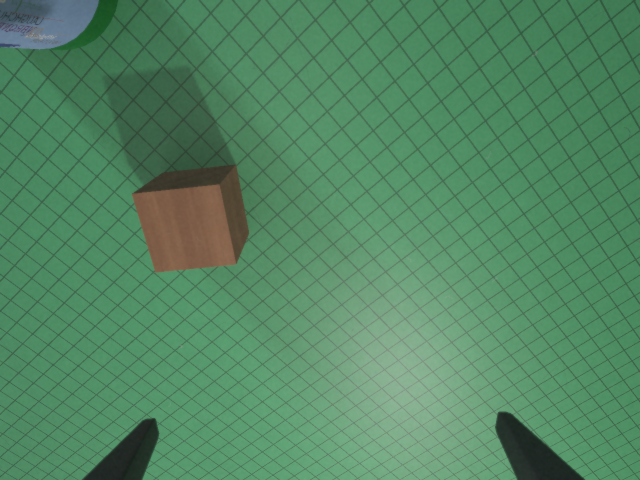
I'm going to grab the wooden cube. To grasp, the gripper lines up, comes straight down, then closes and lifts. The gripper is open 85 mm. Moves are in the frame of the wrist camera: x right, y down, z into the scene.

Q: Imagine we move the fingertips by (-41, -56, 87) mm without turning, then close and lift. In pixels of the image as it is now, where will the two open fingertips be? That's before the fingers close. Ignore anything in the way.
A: (143, 219) and (325, 215)

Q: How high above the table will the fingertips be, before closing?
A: 11 mm

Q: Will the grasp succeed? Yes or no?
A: Yes

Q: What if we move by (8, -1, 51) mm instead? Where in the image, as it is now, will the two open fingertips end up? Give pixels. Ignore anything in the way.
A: (232, 362) and (458, 357)

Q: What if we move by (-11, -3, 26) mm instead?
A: (154, 380) and (424, 375)

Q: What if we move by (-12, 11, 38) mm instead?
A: (165, 408) and (412, 404)
